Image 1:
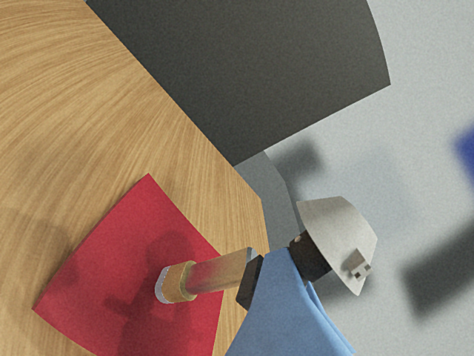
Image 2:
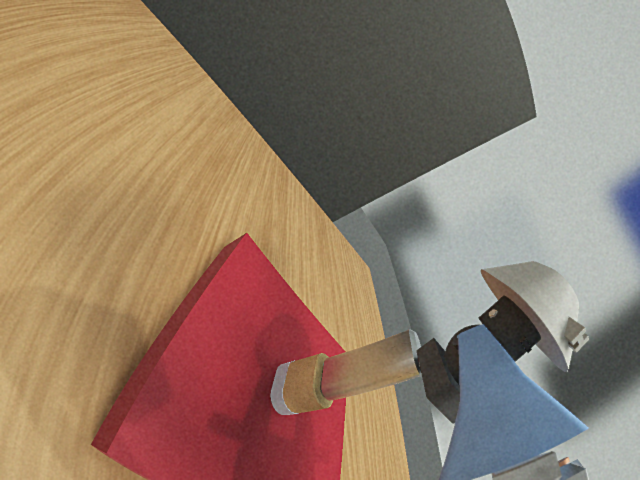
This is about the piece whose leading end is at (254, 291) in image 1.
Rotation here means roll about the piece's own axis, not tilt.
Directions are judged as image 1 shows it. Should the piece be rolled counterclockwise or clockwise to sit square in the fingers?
Counterclockwise
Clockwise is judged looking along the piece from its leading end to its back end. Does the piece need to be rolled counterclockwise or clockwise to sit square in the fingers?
Clockwise
